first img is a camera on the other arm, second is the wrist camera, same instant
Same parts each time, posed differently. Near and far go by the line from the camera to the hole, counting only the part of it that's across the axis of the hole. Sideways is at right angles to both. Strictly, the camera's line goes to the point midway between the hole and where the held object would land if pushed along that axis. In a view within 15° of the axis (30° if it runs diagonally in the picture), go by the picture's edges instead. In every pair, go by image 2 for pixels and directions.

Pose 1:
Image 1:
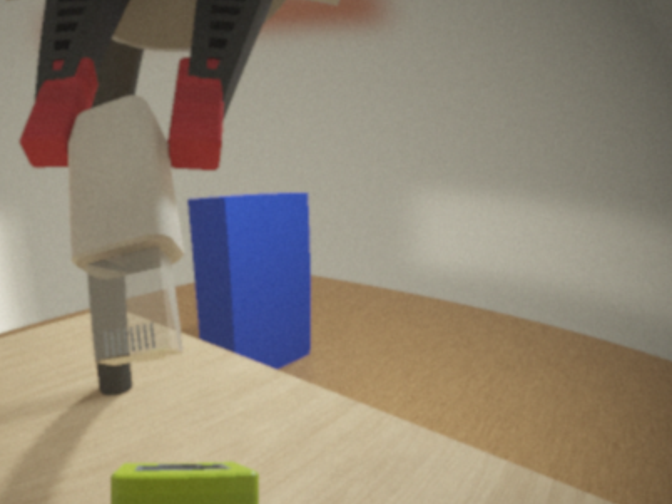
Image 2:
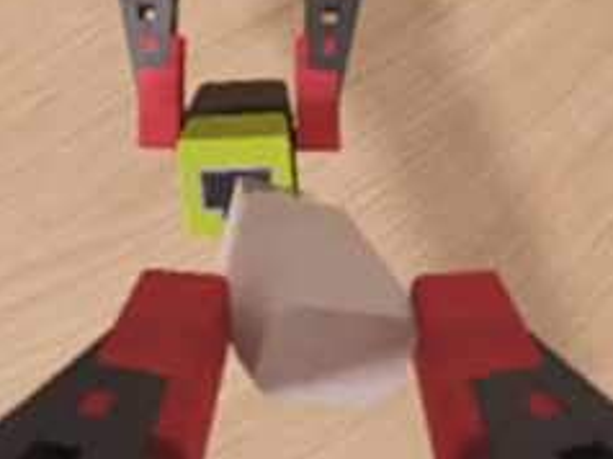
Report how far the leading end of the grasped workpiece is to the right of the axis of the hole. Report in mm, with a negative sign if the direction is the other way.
+6

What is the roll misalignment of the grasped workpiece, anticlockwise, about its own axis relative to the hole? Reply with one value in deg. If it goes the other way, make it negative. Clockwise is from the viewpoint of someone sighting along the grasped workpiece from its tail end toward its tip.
-19
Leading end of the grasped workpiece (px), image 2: x=270, y=203

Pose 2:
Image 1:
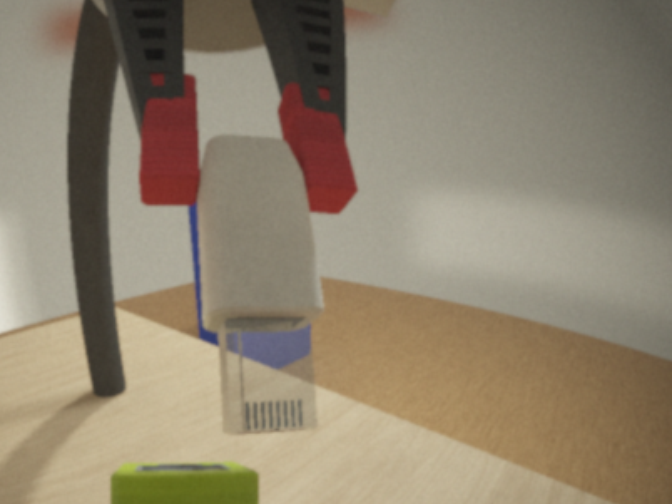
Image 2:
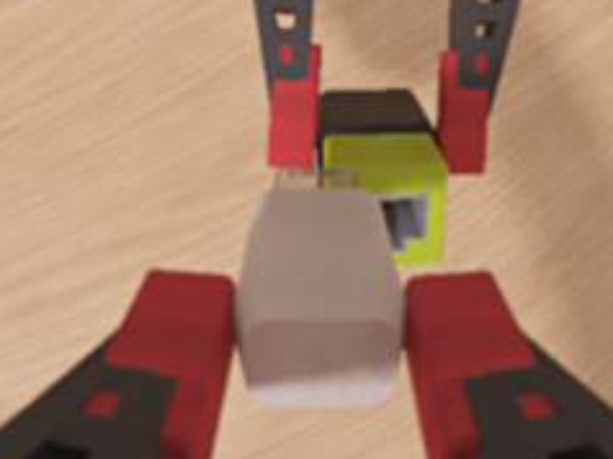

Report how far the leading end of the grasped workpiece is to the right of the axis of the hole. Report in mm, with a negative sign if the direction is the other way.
-10

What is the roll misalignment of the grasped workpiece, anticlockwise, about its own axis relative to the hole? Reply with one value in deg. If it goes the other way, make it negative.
0
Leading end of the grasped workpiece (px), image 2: x=315, y=186

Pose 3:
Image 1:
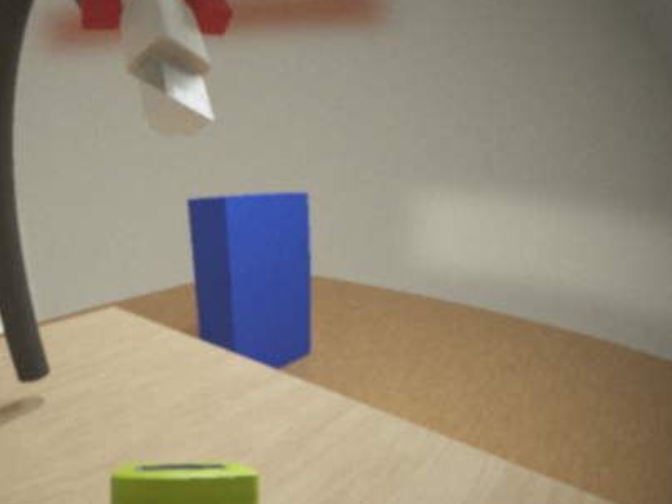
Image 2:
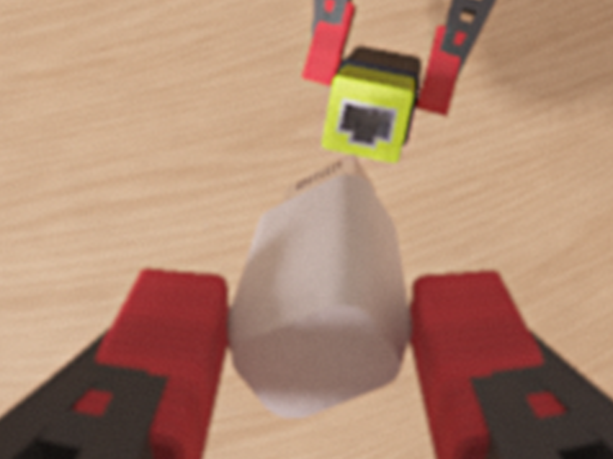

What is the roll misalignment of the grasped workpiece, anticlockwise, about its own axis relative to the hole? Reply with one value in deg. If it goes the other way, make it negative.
+40
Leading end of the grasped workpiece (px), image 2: x=330, y=187
